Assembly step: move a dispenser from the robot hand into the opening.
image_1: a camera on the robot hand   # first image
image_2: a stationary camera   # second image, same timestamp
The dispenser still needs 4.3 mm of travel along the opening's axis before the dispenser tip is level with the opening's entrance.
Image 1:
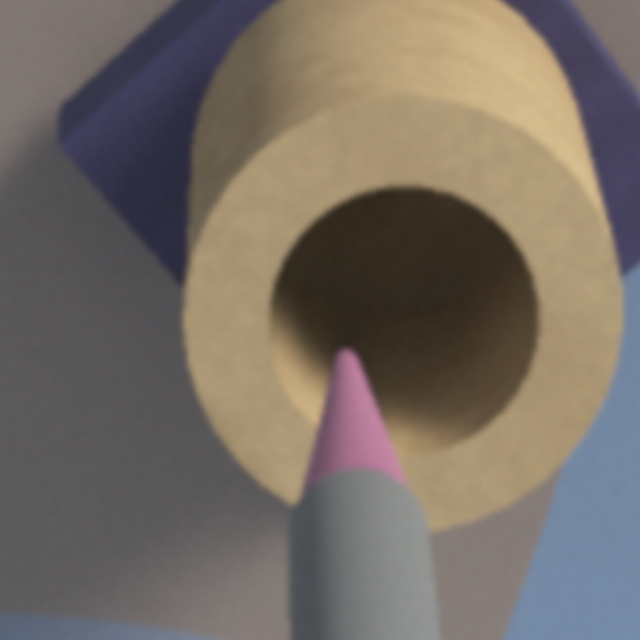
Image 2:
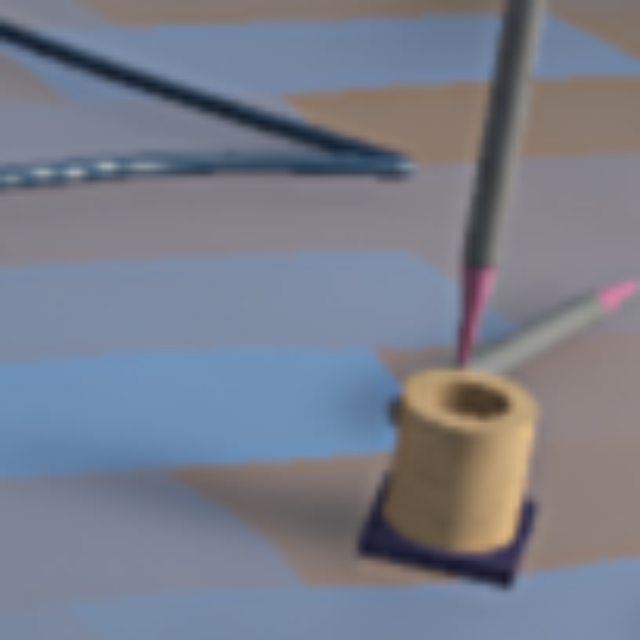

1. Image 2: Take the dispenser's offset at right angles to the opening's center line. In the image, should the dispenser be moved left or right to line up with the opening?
Right

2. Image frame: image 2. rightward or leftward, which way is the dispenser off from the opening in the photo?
leftward

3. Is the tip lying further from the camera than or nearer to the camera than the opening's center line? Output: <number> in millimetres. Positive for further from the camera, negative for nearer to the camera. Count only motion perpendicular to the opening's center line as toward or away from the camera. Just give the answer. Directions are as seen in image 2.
2

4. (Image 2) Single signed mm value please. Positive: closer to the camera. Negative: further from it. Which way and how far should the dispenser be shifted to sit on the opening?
2

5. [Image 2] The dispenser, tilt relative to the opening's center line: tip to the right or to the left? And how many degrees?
0°

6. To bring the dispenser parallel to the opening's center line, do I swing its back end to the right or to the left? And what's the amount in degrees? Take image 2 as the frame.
0°

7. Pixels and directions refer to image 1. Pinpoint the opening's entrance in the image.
(403, 324)

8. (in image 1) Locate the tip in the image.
(345, 361)

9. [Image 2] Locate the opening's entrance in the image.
(470, 399)

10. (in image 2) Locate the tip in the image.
(460, 368)

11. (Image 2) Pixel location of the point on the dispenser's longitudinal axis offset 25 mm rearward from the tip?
(485, 230)

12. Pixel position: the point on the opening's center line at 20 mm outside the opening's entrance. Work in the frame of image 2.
(489, 289)

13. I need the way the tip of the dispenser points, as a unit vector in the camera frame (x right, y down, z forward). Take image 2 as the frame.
[-0.05, 0.89, 0.46]

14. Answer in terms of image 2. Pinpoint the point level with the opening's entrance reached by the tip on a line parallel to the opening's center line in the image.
(456, 392)

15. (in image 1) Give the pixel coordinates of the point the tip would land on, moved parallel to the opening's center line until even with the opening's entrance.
(343, 329)
